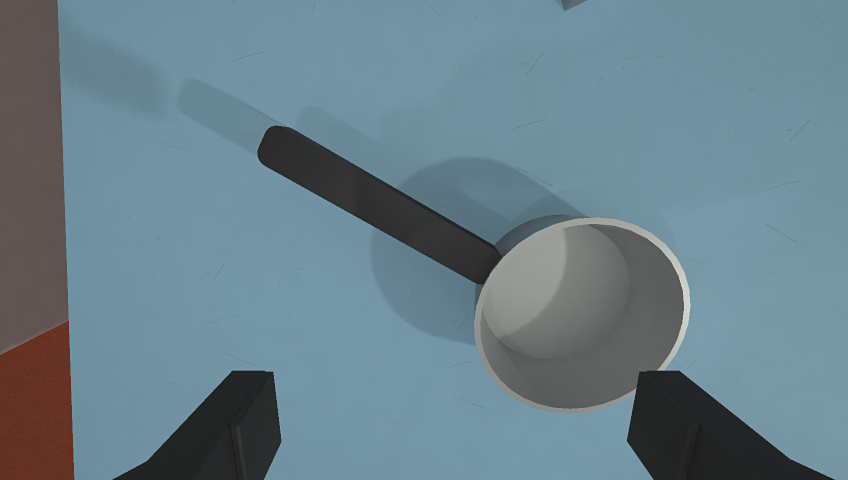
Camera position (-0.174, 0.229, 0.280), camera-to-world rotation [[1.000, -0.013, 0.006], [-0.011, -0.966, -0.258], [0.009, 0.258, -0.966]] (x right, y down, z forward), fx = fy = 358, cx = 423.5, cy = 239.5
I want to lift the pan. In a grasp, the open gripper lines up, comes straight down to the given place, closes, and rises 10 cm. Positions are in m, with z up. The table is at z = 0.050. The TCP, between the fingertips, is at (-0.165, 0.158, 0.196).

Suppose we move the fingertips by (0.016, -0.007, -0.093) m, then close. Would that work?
No.
